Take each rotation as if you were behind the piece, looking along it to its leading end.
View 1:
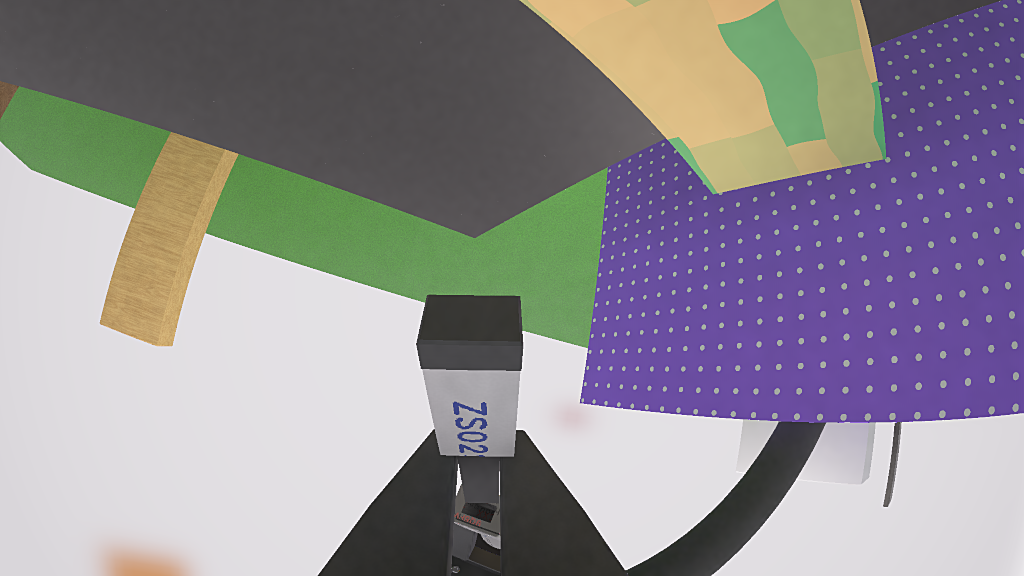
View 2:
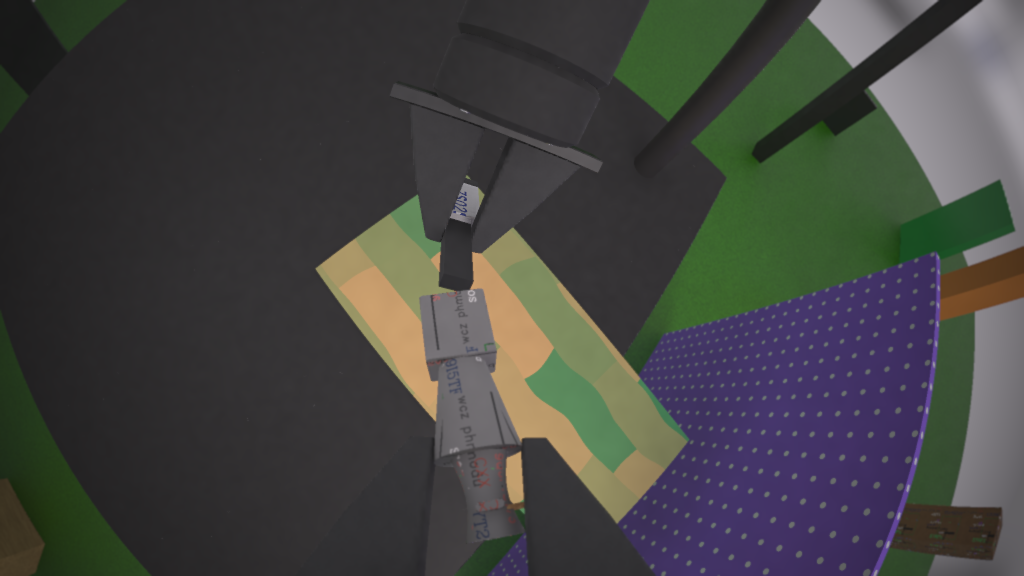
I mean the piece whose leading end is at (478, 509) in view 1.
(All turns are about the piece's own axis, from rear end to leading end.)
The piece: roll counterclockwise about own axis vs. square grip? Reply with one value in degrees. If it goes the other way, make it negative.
-2
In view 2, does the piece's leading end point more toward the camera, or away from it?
Away
